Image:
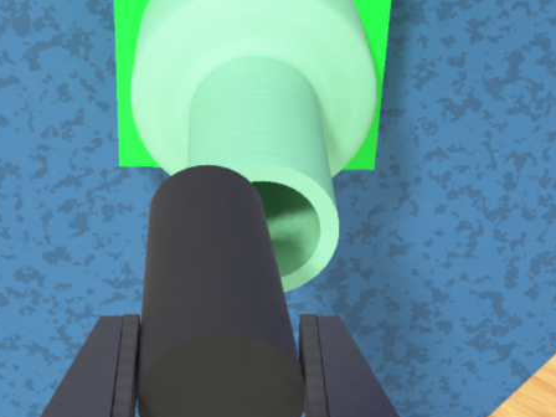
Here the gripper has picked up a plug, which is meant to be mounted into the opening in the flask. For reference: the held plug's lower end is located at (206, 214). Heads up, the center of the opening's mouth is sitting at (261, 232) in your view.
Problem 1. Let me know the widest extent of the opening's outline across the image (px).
118
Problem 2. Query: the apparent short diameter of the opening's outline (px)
99
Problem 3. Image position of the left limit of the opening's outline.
(202, 233)
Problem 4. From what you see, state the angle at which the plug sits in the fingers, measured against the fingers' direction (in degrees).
3
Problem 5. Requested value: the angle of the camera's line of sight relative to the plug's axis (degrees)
32
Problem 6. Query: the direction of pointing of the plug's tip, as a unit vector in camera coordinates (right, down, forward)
[-0.05, -0.52, 0.86]
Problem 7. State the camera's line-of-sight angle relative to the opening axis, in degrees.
33
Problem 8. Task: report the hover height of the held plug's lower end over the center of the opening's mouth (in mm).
15.9
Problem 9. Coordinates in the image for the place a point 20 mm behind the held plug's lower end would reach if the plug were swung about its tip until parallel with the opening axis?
(204, 293)
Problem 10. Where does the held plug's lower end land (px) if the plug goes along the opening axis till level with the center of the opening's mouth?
(207, 162)
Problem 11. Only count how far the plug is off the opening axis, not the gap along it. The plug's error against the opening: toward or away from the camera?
Toward
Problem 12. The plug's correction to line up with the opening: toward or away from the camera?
Away
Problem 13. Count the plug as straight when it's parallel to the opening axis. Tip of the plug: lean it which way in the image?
Right
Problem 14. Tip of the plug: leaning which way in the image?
Left
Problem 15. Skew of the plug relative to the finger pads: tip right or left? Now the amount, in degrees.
3° left
